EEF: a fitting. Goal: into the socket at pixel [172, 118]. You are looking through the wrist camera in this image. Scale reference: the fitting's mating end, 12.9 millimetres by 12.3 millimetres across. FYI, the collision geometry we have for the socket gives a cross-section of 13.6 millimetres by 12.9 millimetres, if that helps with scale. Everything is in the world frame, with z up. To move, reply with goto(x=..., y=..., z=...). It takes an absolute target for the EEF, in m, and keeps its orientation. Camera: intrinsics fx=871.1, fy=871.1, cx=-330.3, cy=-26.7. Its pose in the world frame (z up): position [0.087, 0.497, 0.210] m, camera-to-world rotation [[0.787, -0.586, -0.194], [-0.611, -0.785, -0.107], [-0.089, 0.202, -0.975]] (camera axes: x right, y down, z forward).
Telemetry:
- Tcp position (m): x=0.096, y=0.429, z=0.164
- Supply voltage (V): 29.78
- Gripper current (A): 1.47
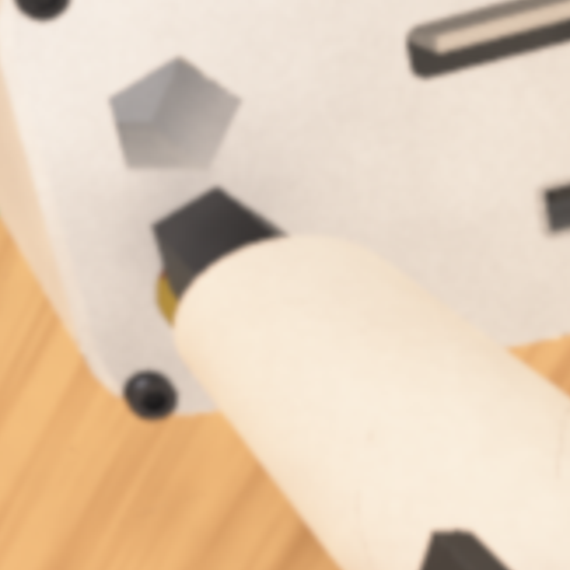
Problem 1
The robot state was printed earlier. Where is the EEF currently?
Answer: x=0.096, y=0.429, z=0.164
